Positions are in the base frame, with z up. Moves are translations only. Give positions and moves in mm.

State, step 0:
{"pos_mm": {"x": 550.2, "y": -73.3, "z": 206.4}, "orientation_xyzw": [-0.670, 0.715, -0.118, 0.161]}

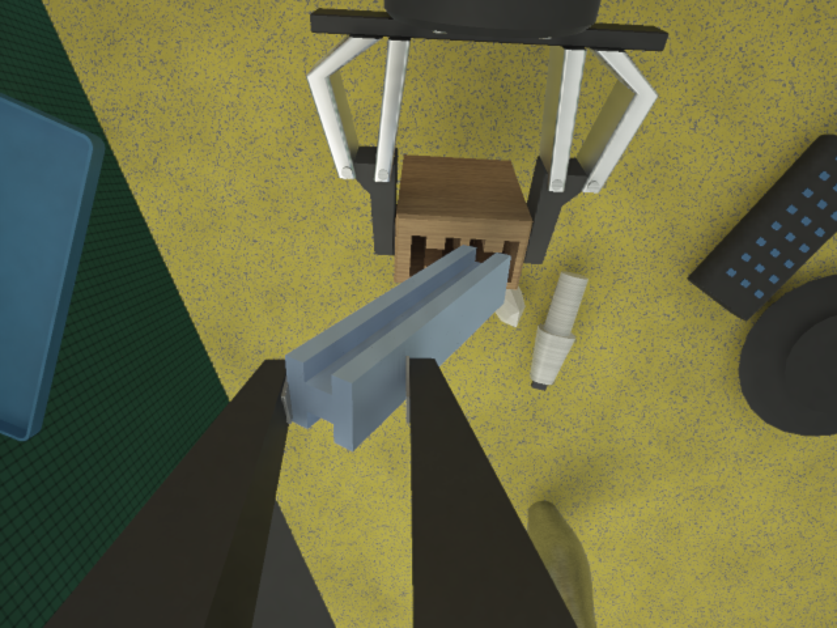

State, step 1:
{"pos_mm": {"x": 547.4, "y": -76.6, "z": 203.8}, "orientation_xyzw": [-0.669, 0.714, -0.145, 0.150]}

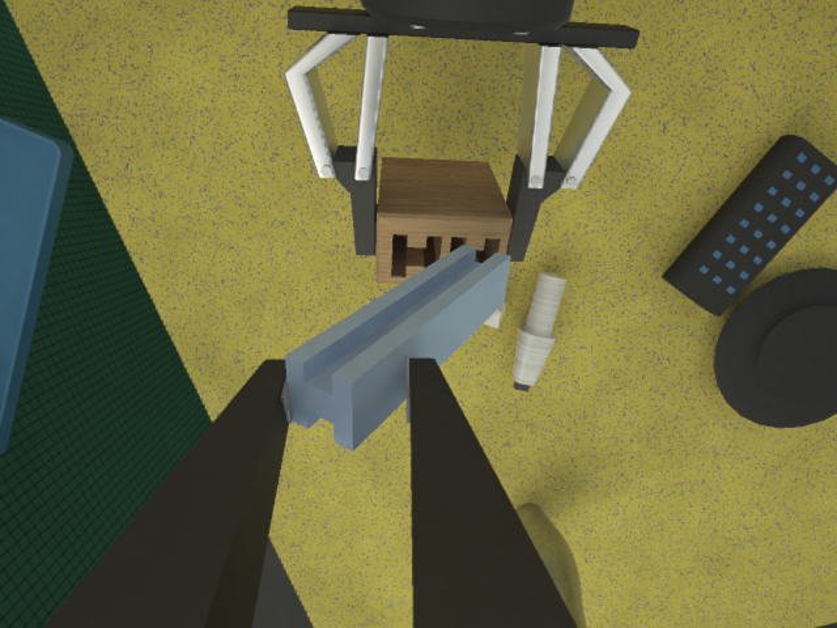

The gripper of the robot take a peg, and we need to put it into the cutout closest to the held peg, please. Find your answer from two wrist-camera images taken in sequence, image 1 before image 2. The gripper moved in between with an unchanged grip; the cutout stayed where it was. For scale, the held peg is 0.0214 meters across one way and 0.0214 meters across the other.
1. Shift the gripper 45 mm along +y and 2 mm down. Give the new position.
{"x": 547.4, "y": -31.6, "z": 201.8}
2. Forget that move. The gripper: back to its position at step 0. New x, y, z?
{"x": 550.2, "y": -73.3, "z": 206.4}
